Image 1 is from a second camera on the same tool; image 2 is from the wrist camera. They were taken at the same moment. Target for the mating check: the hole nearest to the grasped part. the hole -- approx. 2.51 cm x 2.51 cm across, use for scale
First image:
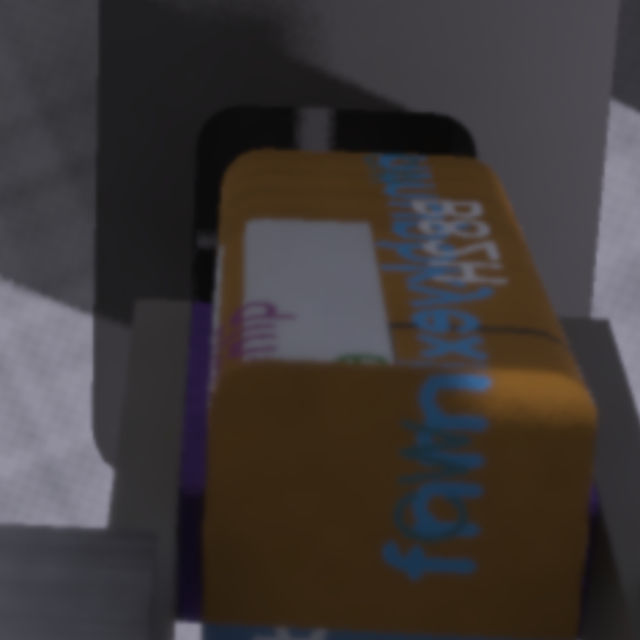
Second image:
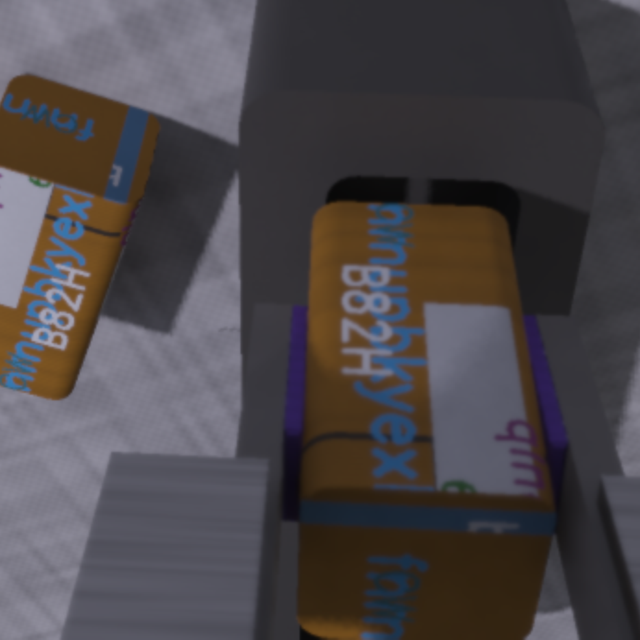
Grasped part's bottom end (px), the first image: [357, 284]
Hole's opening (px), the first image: [331, 242]
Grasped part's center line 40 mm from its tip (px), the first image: [389, 511]
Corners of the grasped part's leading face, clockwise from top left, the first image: [223, 147], [506, 158], [486, 417], [214, 405]
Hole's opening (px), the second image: [417, 253]
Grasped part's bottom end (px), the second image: [405, 278]
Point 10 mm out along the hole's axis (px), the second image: [421, 304]
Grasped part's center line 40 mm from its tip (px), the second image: [418, 539]
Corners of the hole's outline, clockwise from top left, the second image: [326, 174], [524, 182], [501, 326], [320, 318]
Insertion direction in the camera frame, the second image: [0.06, -0.57, 0.82]
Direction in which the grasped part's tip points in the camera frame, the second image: [0.06, -0.57, 0.82]
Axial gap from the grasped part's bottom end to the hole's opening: 7 mm
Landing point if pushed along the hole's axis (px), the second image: [403, 244]
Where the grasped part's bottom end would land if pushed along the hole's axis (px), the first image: [353, 257]

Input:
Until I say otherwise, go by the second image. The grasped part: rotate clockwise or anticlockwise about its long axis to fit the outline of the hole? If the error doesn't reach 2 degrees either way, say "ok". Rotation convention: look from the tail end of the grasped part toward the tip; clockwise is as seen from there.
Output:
ok

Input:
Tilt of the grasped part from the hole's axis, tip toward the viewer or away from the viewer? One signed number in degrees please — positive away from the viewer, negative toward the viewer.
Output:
0.4

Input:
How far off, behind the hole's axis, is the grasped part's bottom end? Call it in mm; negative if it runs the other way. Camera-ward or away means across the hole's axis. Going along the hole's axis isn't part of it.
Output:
-2

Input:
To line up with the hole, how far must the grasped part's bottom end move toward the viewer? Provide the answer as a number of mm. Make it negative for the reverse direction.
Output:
-2

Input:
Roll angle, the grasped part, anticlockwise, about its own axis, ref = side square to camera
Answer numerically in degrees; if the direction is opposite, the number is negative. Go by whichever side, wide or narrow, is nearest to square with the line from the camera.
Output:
-6.1
